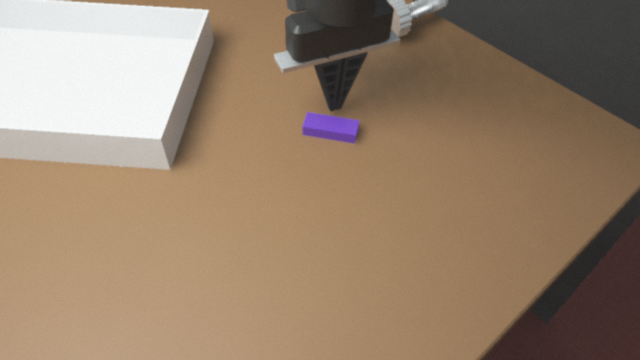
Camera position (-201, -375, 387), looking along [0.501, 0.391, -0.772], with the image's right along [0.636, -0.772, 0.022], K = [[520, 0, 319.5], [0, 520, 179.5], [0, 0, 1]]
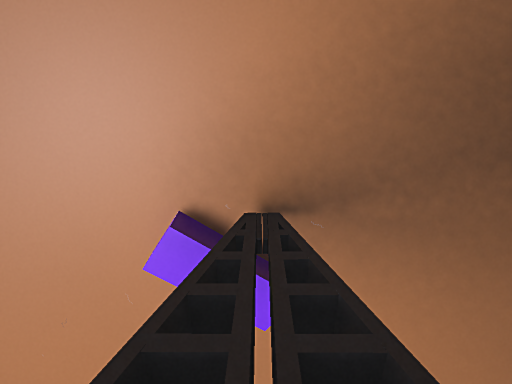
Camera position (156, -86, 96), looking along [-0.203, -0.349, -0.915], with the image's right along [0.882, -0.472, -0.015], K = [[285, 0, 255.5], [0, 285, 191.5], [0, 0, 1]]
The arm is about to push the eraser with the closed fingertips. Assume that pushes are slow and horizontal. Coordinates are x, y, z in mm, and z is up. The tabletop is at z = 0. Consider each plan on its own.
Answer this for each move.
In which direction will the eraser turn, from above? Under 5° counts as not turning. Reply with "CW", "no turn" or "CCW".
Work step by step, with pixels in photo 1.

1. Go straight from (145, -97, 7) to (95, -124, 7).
Center of mass: (330, 127)
Path: (318, 88) to (307, 124)
Looking along the push, its line passes 25 mm right of the center of mass.
Pushing on the right turns it counterclockwise.
Answer: CCW

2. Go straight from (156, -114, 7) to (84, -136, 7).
Center of mass: (330, 127)
Path: (335, 90) to (309, 135)
Looking along the push, its line passes 16 mm right of the center of mass.
Pushing on the right turns it counterclockwise.
Answer: CCW

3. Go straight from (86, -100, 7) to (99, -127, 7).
Center of mass: (330, 127)
Path: (284, 118) to (311, 123)
The line of the push goes through the center of mass.
That leaves almost no lever to turn it.
Answer: no turn
